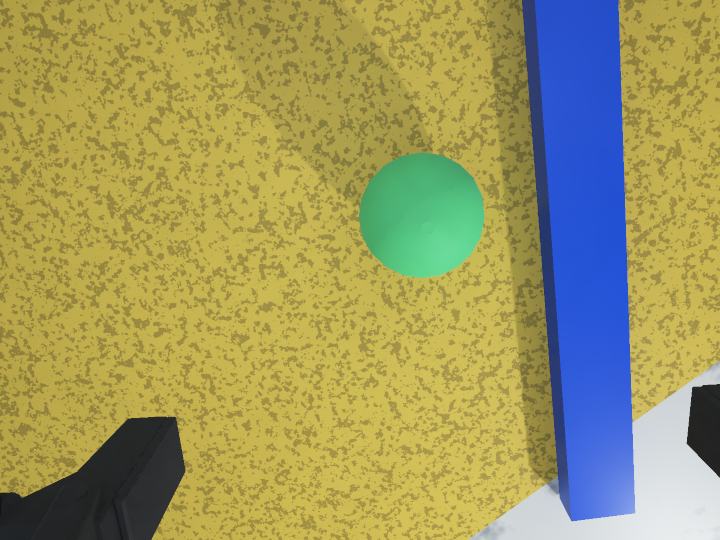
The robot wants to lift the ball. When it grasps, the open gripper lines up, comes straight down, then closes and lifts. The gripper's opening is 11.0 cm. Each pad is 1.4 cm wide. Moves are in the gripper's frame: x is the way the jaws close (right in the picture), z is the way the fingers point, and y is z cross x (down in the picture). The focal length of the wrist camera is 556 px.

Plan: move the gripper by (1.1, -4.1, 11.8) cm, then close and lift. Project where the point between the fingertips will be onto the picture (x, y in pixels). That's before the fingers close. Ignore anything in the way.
(422, 178)

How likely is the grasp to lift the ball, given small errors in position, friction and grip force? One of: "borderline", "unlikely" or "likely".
borderline
